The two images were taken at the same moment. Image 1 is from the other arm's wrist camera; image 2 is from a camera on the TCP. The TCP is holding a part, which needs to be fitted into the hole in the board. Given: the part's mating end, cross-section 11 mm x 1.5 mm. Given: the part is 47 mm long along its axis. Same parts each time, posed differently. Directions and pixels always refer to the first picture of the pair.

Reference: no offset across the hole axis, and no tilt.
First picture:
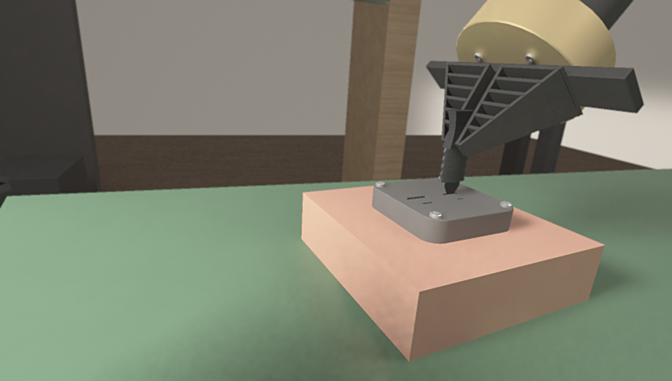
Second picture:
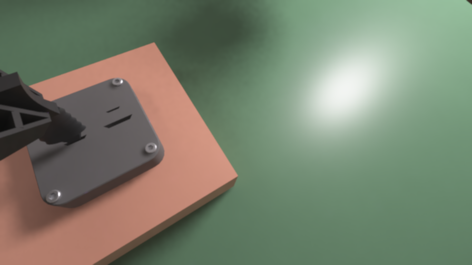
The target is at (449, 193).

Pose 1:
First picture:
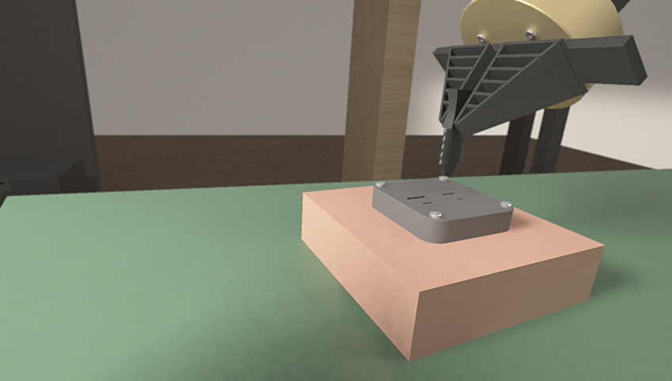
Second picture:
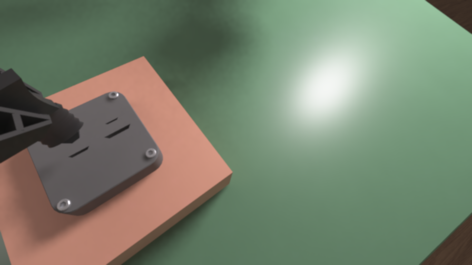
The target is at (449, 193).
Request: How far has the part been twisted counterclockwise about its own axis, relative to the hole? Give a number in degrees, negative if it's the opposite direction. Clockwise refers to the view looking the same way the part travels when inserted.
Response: 12
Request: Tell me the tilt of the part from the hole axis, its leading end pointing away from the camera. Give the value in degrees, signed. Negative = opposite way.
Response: -2
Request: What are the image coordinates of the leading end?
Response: (447, 175)
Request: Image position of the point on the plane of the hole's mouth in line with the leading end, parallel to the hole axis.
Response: (444, 194)
